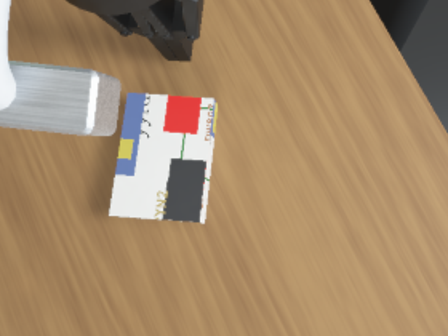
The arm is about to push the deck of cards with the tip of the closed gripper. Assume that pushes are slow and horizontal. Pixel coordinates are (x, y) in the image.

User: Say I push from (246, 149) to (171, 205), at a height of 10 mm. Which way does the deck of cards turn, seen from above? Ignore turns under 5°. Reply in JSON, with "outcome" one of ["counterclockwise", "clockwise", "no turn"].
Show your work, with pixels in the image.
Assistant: In the image, it goes mostly left.
The center of mass is at (166, 157).
The push's line passes below the center of mass.
Pushing left, below the center of mass, turns it clockwise.
Answer: {"outcome": "clockwise"}
